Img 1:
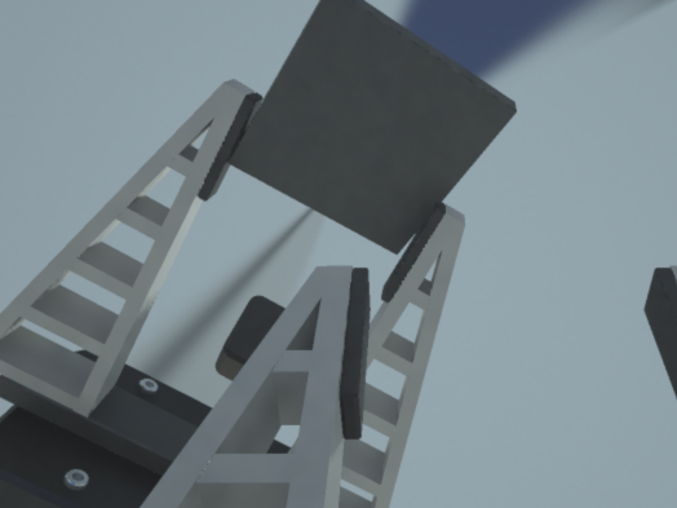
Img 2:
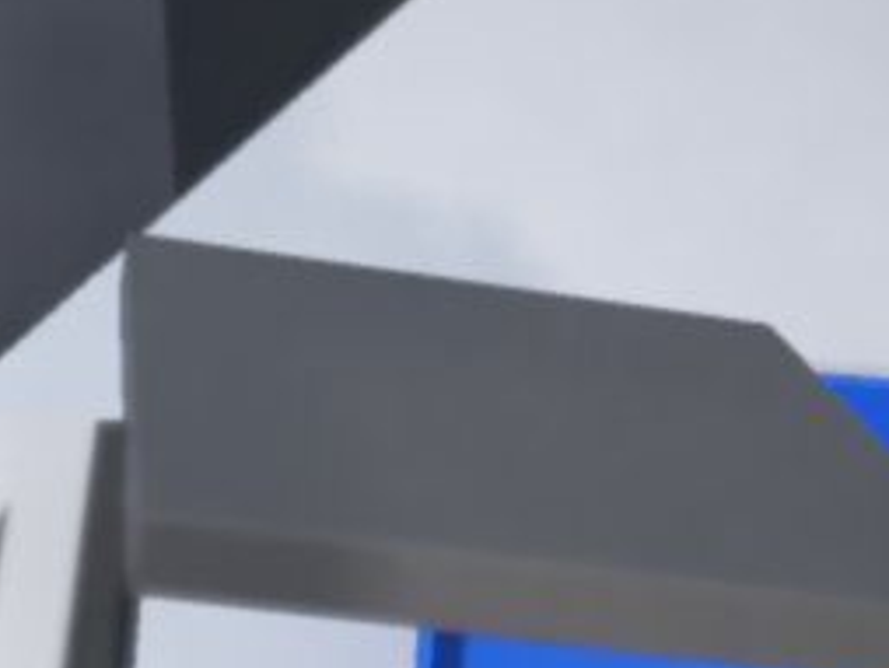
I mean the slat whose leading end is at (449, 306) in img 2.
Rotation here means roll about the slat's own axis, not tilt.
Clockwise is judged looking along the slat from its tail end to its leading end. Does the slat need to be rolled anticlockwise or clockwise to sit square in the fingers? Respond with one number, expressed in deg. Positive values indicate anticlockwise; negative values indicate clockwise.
9.9
